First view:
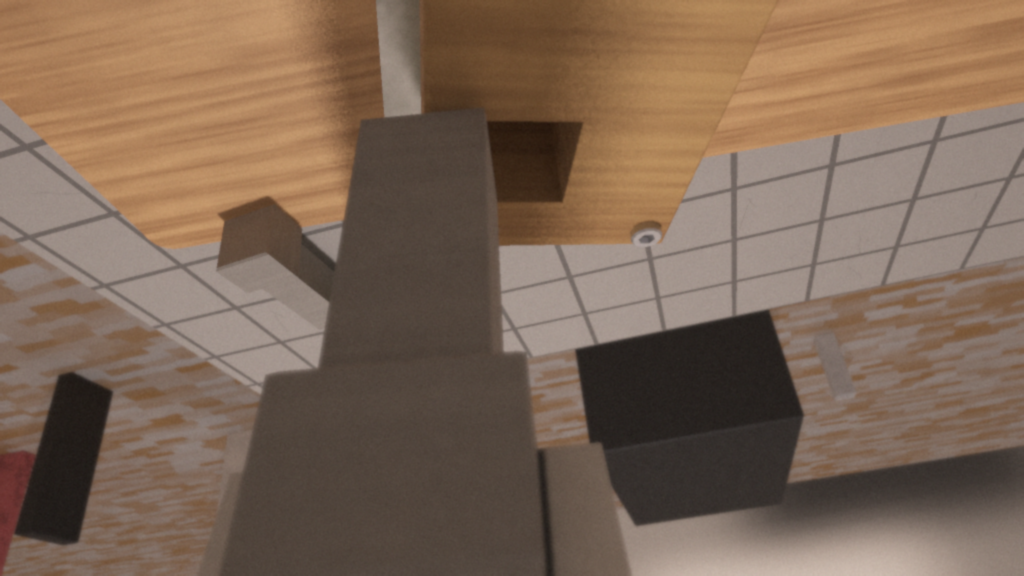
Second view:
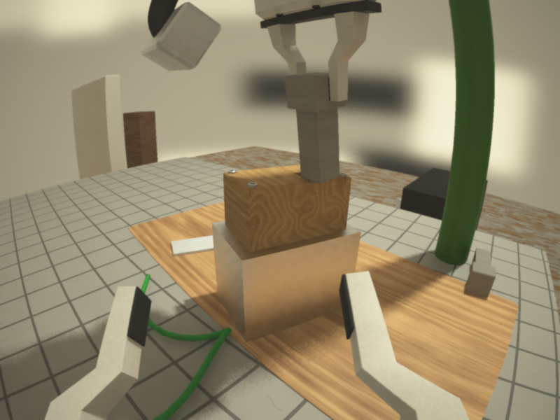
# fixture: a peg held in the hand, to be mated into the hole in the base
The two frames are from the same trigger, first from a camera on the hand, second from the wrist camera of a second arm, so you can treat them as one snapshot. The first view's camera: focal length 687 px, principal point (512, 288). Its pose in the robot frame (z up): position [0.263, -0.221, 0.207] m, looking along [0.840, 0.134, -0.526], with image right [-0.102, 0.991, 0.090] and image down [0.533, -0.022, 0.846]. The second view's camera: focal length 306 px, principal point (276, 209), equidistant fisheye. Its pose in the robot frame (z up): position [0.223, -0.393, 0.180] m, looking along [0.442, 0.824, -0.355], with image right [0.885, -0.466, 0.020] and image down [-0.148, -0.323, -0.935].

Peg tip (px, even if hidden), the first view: (433, 160)
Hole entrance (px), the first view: (514, 164)
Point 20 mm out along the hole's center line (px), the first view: (525, 255)
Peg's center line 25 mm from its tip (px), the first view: (427, 265)
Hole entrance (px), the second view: (312, 174)
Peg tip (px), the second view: (320, 176)
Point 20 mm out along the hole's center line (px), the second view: (314, 149)
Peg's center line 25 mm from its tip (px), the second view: (318, 144)
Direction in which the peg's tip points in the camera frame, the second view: [0.09, 0.88, 0.47]
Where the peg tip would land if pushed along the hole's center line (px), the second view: (320, 179)
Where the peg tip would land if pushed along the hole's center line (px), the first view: (432, 150)
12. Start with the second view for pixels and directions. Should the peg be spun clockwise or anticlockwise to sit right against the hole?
clockwise
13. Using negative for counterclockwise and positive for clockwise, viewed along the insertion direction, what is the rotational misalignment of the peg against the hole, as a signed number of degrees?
-10°
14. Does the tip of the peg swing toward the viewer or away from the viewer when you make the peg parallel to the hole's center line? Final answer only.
Toward
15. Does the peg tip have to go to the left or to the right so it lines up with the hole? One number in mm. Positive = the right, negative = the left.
-5.8
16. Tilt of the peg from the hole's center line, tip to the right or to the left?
Right
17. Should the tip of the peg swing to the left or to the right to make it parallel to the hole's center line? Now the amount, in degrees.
5° left
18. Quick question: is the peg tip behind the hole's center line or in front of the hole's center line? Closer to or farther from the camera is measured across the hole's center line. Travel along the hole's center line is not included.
In front
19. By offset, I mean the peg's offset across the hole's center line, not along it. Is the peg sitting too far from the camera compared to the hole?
No
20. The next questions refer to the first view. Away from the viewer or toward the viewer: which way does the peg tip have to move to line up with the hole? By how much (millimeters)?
5.1 mm away
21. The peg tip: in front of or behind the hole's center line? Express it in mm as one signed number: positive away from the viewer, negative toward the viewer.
-5.1
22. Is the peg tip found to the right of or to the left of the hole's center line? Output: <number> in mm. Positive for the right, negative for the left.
-14.2
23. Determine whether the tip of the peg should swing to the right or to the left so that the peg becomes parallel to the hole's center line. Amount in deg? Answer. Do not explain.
2° left
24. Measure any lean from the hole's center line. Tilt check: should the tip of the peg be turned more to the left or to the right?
left
